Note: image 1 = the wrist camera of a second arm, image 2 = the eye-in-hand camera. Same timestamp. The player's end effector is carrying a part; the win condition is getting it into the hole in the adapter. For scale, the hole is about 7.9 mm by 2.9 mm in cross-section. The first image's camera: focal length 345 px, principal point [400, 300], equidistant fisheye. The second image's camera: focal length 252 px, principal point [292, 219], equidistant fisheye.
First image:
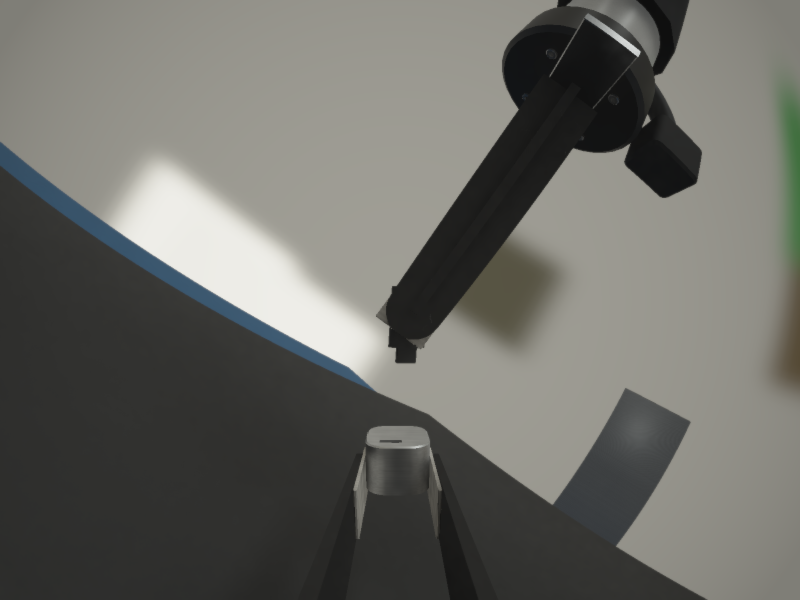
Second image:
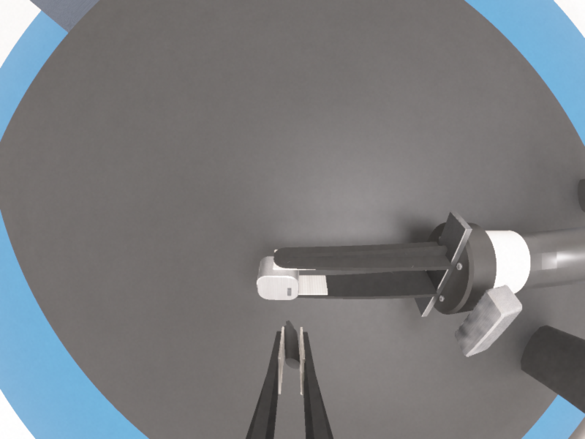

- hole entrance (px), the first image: [390, 441]
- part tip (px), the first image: [405, 363]
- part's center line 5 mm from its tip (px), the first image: [406, 348]
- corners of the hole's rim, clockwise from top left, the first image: [379, 440], [401, 440], [402, 442], [379, 442]
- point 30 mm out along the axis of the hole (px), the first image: [390, 358]
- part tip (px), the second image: [290, 323]
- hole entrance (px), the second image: [289, 291]
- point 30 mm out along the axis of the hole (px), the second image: [288, 330]
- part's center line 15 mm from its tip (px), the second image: [291, 346]
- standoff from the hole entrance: 28.5 mm
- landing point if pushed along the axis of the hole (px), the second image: [291, 286]
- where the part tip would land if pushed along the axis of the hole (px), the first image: [405, 442]

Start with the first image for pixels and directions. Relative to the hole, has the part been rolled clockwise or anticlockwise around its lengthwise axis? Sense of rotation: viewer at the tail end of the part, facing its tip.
anticlockwise

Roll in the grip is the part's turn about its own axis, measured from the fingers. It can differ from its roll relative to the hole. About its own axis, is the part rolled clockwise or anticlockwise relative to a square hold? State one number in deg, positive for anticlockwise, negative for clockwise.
23

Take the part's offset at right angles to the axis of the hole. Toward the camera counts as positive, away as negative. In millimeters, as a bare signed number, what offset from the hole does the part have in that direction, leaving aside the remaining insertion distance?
1.0

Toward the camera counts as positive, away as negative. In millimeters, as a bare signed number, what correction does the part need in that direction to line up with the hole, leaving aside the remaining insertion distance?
-1.0

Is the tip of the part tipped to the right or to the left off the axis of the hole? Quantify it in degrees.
left, 4 deg

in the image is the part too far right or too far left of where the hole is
too far right

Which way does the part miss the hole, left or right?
right

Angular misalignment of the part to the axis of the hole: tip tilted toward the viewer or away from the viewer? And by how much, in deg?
away, 5 deg
